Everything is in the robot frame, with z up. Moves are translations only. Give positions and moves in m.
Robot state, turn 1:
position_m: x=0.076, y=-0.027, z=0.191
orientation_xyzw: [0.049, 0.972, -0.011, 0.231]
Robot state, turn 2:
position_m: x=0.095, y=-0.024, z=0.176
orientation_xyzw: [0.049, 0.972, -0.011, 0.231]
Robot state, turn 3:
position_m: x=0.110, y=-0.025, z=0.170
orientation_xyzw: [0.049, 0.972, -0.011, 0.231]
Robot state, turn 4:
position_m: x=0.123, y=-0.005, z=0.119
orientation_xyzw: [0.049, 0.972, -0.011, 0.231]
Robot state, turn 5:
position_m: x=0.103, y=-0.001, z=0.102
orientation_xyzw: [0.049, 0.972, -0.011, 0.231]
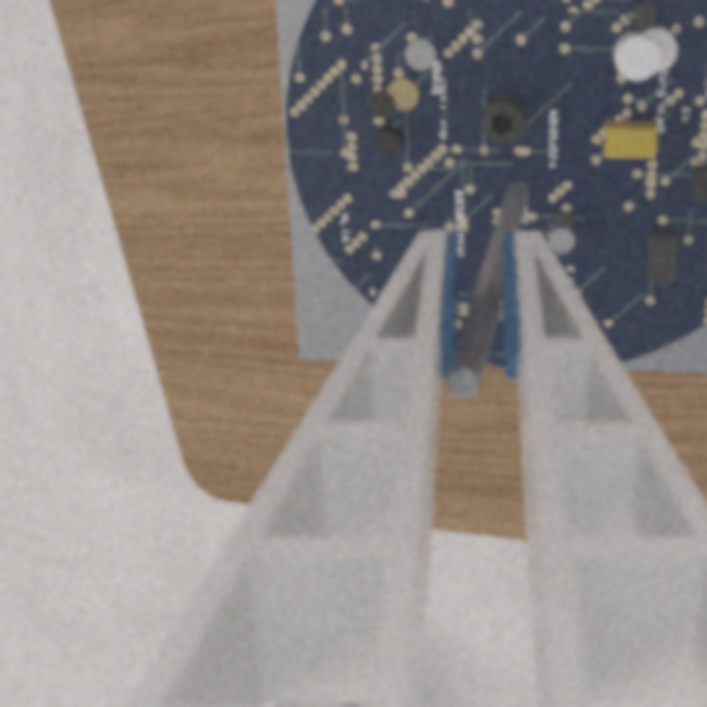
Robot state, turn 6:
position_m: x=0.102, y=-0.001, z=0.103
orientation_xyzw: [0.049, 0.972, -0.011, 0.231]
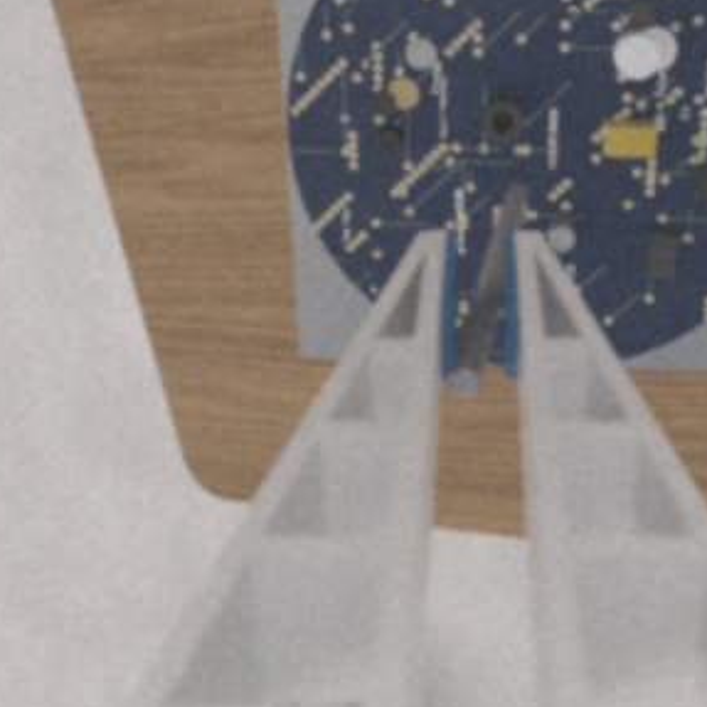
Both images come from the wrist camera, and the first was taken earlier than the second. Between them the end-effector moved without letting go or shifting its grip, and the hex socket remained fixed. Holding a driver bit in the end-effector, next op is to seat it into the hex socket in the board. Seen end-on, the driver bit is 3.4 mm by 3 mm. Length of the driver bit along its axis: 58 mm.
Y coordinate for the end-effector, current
-0.001 m
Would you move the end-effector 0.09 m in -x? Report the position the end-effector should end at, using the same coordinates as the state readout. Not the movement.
x=0.012, y=-0.001, z=0.103
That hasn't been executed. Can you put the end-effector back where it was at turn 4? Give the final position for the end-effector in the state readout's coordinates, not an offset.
x=0.123, y=-0.005, z=0.119
